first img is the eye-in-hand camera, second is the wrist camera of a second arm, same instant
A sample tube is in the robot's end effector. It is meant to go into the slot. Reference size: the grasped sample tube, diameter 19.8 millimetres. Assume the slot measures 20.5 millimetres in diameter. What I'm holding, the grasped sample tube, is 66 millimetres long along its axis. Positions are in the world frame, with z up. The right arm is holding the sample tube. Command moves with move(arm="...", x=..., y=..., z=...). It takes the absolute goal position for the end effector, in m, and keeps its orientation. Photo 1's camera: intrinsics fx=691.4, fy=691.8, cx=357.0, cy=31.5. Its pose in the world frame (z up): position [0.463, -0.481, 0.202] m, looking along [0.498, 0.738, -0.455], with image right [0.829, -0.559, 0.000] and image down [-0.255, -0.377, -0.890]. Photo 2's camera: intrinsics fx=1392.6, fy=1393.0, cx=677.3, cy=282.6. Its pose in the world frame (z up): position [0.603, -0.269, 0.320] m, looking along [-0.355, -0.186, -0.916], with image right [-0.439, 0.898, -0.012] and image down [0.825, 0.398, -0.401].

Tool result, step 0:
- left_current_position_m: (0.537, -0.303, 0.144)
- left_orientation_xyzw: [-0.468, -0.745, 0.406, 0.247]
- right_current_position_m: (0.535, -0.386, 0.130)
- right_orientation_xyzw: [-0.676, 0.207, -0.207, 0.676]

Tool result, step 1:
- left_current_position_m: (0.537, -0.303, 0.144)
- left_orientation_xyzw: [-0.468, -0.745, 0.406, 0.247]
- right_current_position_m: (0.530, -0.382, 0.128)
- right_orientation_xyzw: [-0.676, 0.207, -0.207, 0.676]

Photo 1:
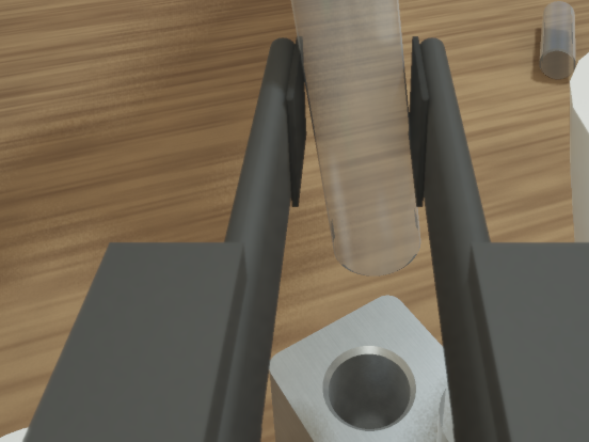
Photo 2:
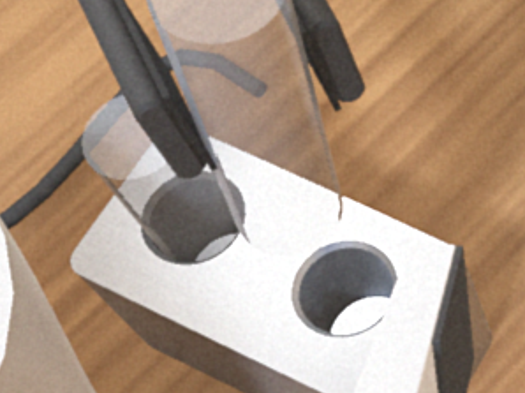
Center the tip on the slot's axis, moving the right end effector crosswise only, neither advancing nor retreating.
move(arm="right", x=0.527, y=-0.384, z=0.128)

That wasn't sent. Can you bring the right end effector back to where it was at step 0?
move(arm="right", x=0.535, y=-0.386, z=0.130)

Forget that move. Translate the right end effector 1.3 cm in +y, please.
move(arm="right", x=0.530, y=-0.369, z=0.128)
